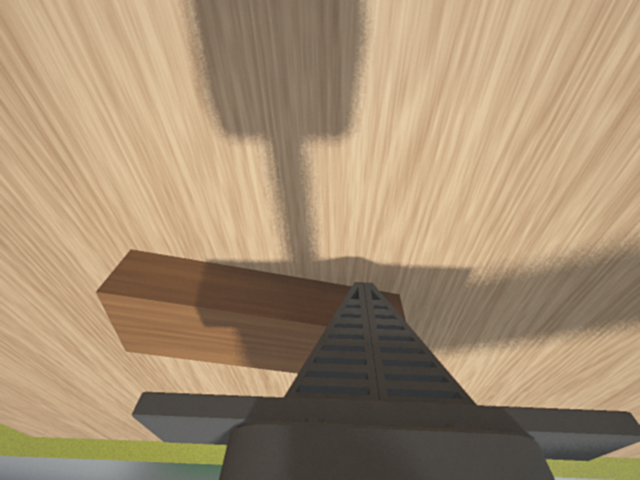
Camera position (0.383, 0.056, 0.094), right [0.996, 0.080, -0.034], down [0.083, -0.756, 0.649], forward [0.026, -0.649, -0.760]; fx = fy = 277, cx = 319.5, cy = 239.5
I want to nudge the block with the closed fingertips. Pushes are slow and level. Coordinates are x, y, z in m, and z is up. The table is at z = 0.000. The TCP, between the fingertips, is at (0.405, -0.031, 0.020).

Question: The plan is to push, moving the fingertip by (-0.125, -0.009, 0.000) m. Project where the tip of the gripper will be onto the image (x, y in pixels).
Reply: (59, 278)

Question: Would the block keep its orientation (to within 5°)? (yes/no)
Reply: yes

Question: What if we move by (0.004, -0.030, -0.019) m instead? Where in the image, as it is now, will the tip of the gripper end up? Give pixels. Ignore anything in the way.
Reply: (356, 297)

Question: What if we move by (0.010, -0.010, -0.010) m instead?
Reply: (377, 287)
